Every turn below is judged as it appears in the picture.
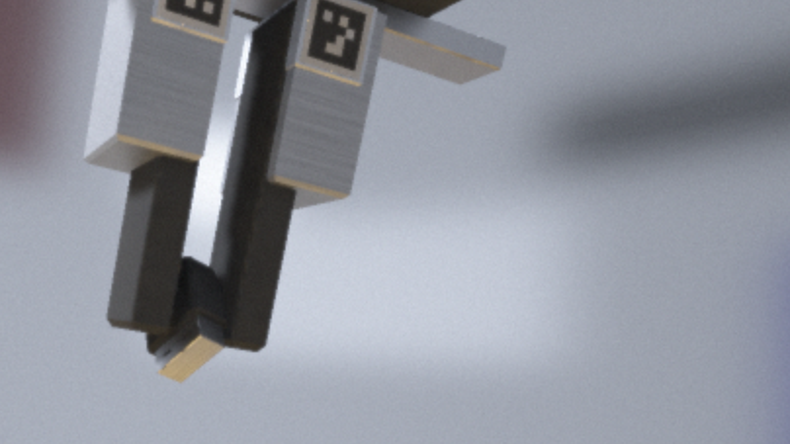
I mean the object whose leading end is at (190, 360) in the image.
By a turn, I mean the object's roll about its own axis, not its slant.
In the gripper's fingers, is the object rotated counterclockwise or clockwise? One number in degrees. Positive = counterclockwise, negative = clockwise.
-18
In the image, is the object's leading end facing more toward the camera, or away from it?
Toward
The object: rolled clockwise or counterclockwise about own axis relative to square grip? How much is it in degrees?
Clockwise, 18°
